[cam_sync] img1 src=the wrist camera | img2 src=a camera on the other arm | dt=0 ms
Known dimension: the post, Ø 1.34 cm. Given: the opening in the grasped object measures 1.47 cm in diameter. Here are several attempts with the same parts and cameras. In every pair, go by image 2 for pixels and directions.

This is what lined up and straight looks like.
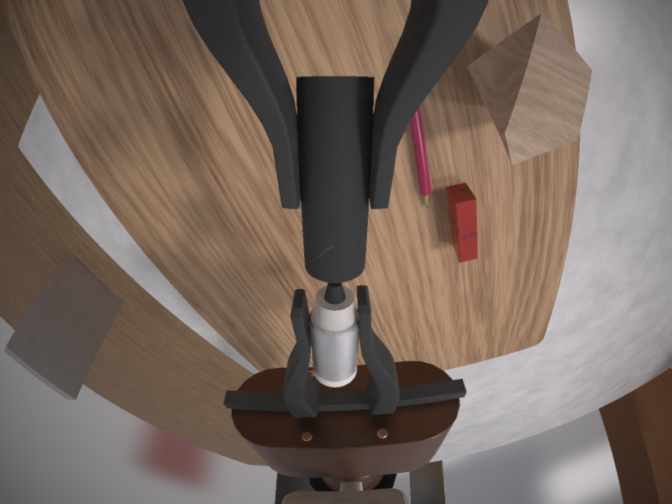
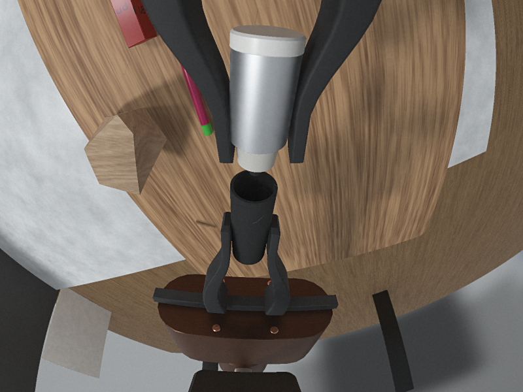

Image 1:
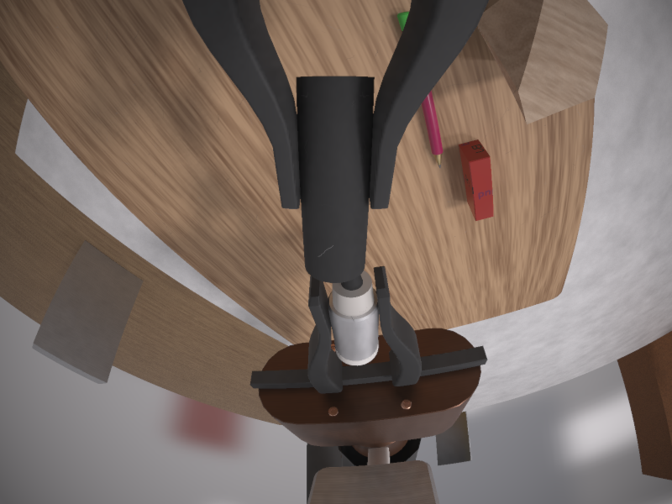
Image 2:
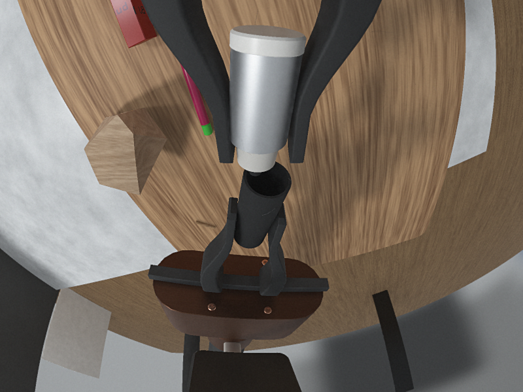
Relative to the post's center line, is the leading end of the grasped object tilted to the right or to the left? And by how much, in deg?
Right, 6 degrees
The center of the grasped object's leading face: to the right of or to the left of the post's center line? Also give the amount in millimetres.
Right, 4.4 mm
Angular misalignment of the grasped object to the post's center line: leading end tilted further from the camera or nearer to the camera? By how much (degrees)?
Nearer, 8 degrees
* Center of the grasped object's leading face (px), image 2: [267, 177]
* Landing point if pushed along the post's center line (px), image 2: [268, 172]
